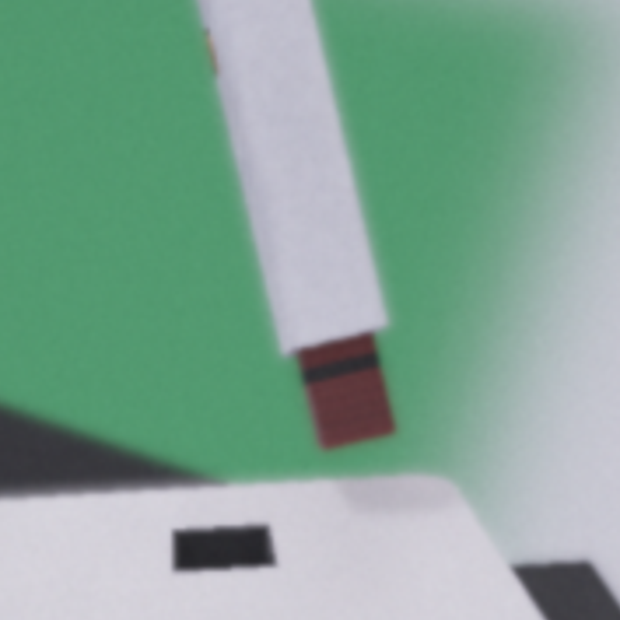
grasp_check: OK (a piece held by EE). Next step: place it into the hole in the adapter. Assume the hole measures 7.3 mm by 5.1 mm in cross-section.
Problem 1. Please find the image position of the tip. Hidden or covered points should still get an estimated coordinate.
(356, 442)

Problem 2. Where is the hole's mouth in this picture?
(222, 547)

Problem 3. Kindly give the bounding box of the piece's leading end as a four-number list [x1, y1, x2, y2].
[318, 434, 398, 451]

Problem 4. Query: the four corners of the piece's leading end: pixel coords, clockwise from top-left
(318, 450), (385, 434), (398, 434), (325, 451)

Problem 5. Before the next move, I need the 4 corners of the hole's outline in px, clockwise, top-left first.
(175, 529), (265, 524), (273, 565), (175, 571)

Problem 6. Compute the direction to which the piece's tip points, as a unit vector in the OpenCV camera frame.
[0.23, 0.97, 0.01]

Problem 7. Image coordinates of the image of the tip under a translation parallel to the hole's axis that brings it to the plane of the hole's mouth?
(358, 500)

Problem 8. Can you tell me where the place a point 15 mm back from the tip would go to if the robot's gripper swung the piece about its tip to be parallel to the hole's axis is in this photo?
(348, 182)

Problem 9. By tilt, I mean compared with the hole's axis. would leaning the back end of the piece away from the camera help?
no

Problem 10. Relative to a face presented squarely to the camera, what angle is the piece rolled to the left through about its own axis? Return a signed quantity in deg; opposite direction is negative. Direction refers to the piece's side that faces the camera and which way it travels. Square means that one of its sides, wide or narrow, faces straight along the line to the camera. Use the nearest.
-5

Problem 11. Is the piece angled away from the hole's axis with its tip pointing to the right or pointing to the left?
right

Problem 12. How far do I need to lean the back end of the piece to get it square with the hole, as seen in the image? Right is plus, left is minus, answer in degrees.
11°

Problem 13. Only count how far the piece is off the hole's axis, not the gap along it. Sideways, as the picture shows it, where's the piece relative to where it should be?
Too far right

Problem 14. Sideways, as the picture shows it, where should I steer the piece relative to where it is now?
Further left

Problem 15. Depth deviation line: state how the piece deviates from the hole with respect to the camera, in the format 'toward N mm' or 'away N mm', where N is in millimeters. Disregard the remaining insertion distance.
away 8 mm

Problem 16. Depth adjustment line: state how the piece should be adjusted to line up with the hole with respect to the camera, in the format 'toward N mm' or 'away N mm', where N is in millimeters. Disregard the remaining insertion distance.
toward 8 mm

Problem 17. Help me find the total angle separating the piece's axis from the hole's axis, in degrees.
17
